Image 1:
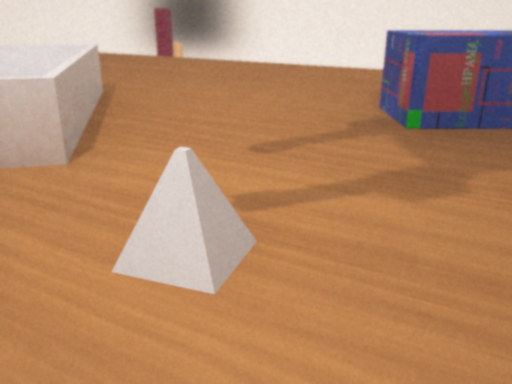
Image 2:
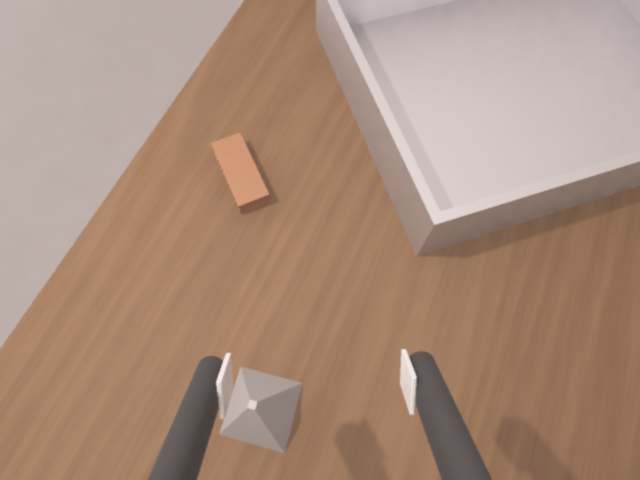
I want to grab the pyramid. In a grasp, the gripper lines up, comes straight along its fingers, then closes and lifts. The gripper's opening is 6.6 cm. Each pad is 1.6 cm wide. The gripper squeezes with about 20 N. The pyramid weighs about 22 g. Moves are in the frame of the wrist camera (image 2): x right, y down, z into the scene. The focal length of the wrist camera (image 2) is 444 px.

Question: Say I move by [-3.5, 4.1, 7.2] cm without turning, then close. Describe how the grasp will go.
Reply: It's held firmly, and lifts cleanly.
